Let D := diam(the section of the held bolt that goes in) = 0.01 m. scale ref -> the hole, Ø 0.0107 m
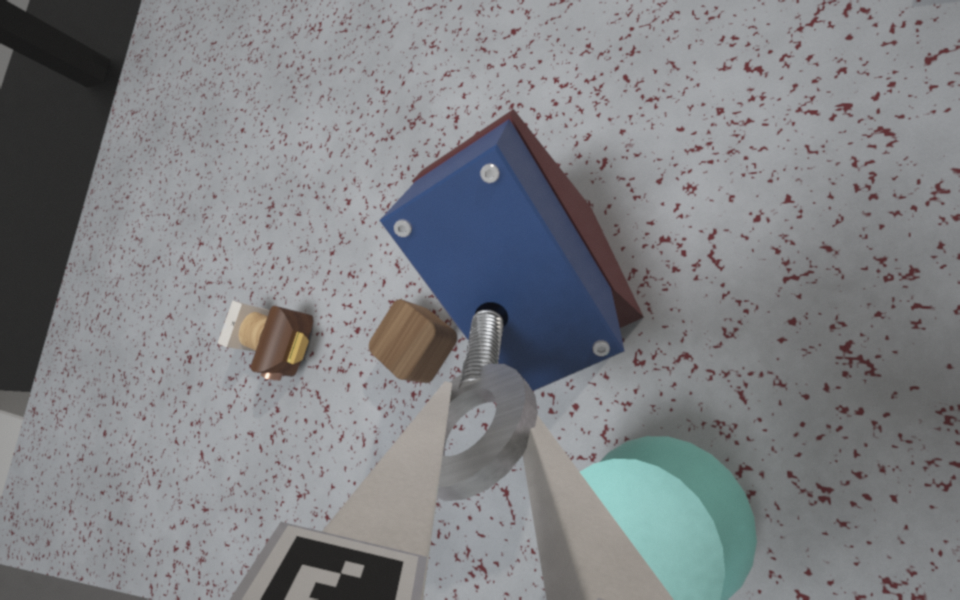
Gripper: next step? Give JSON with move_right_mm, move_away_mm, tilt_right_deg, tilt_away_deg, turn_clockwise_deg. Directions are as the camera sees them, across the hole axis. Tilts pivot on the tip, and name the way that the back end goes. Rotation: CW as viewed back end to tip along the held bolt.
{"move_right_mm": 0.8, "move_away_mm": -1.4, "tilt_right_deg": -2, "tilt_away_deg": -10, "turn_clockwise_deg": 0}
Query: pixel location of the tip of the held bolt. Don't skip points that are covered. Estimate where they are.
[487, 321]
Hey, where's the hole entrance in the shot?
[491, 316]
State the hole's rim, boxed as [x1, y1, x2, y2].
[474, 301, 508, 331]
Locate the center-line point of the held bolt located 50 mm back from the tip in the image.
[464, 456]
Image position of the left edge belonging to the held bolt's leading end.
[472, 318]
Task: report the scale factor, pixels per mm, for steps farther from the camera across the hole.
2.8
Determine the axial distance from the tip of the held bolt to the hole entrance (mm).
1.0 mm
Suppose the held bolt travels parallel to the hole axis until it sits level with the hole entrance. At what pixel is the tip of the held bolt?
[488, 320]
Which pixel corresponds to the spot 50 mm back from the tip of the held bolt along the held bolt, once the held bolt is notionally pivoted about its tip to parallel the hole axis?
[463, 429]
